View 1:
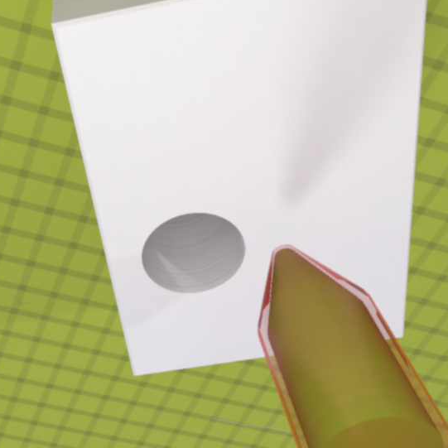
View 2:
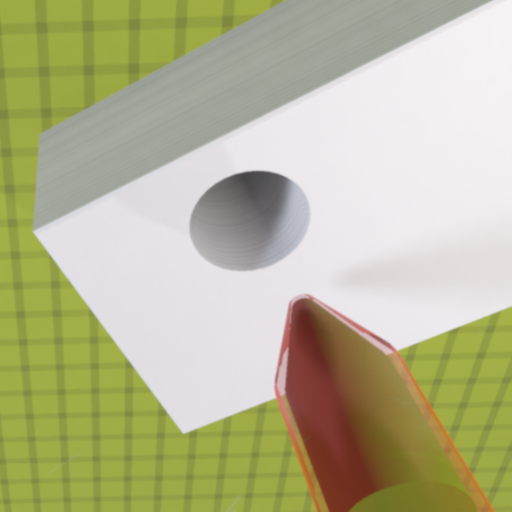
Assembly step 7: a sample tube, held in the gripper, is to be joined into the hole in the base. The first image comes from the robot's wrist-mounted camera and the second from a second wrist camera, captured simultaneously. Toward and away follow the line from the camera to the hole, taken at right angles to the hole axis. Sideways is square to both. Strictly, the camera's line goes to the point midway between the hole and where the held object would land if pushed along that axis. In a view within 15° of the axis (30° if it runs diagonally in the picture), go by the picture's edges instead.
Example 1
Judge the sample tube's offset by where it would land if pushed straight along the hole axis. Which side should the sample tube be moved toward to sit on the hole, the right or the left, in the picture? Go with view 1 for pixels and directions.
left
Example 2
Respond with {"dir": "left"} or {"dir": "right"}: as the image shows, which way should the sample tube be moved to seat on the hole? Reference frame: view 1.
{"dir": "left"}
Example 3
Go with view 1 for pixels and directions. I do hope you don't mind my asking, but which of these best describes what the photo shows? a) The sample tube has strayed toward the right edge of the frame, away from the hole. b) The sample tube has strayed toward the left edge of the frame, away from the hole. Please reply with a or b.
a
